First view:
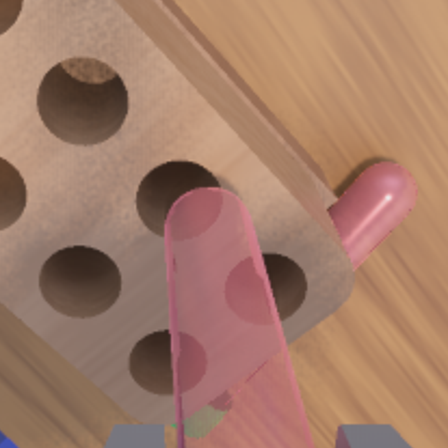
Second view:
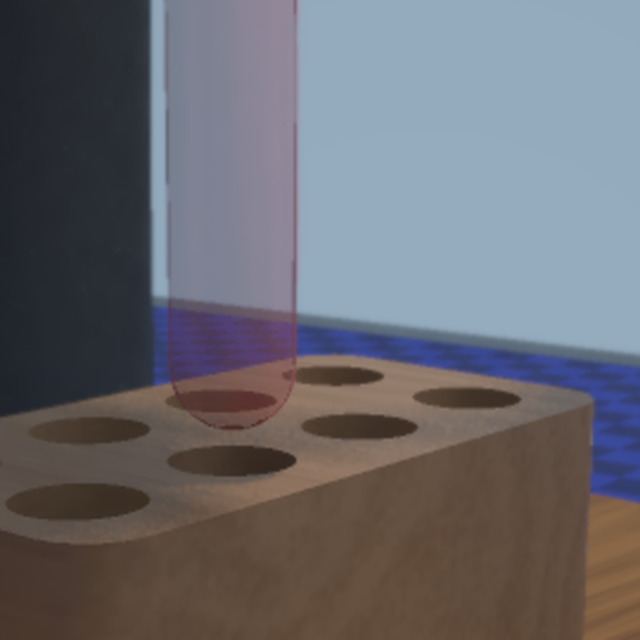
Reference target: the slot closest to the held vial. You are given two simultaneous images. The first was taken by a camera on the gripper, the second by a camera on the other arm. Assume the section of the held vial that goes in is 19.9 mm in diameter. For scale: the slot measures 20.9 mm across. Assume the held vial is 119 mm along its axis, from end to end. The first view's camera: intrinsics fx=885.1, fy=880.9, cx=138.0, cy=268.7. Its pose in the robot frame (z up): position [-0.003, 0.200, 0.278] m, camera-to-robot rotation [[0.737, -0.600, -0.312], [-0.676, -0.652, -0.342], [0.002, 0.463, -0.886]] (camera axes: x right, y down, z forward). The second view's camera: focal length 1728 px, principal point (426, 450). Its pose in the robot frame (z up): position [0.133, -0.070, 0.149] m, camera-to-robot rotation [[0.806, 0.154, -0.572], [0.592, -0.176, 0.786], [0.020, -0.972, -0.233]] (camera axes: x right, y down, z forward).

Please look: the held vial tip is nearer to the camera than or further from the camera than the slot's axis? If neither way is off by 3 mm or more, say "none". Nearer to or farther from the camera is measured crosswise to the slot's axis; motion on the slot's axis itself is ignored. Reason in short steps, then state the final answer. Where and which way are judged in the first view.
The first view: tip at (205, 213), slot at (179, 200)
The second view: tip at (233, 428), slot at (231, 460)
Let g be the gap along the axis, d the offset away from the first view's camera, and s the offset to the right in the first view
s ≈ 5.8 mm
In the first view it looks 3.6 mm out along the axis: 0.4 g + 0.92 d - 0.03 s = 3.6
In the second view it looks 5.1 mm out along the axis: 0.97 g - 0.06 d - 0.23 s = 5.1
Solving: g = 6.7 mm, d = 1.2 mm
=> none

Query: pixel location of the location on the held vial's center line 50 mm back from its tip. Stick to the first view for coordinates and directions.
(224, 323)

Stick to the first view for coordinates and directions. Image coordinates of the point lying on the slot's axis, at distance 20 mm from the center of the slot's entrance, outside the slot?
(183, 236)

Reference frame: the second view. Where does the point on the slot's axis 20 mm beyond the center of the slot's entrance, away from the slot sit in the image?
(231, 338)

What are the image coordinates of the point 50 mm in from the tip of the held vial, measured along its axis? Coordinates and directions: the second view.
(231, 105)

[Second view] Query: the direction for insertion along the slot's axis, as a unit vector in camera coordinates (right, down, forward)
[-0.02, 0.97, 0.23]

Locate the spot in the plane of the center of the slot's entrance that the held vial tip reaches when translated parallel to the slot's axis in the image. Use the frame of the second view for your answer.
(233, 469)

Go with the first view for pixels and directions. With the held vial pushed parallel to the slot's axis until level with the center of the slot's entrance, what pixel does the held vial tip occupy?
(203, 202)
